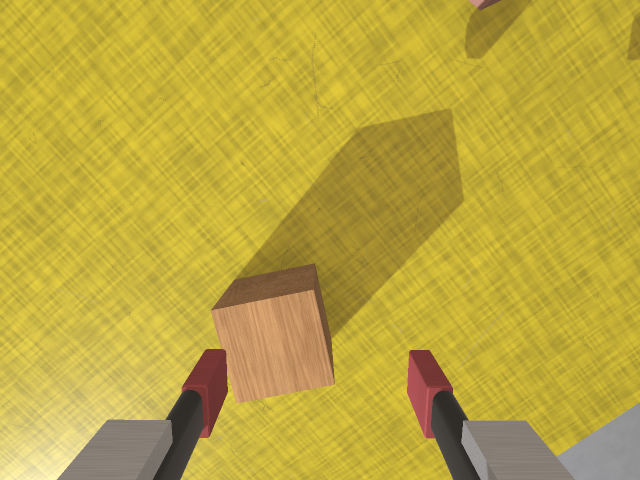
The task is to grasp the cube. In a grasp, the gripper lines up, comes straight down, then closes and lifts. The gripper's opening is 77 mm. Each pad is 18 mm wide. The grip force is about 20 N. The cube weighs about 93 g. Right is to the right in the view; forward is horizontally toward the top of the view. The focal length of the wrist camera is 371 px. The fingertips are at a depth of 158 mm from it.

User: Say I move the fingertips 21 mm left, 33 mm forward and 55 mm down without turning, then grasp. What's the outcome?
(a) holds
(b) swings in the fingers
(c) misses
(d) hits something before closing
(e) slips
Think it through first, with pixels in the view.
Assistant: Open fingertips: (211, 264) and (349, 264)
Their height above the table: 32 mm
Way in: clear.
The fingers overlap it by 22 mm from their tips.
They meet a corner or a slope.
That's too steep for friction to hold.
Answer: e

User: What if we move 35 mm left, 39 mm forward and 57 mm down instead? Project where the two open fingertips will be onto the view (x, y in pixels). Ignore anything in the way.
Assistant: (185, 252) and (323, 253)
